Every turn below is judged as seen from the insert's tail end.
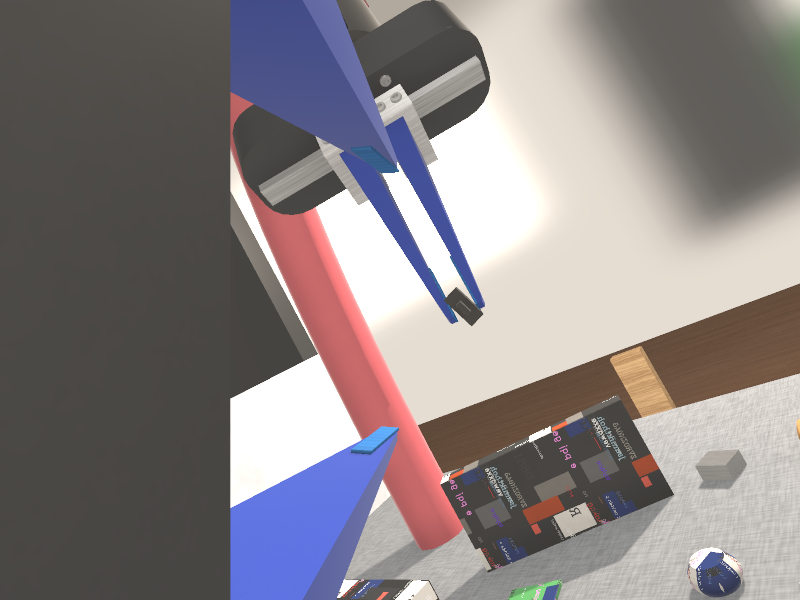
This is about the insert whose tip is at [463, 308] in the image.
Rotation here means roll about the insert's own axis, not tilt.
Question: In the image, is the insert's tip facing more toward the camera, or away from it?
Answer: Toward
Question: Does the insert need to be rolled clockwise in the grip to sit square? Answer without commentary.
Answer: No
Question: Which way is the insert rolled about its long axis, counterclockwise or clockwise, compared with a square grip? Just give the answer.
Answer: Clockwise
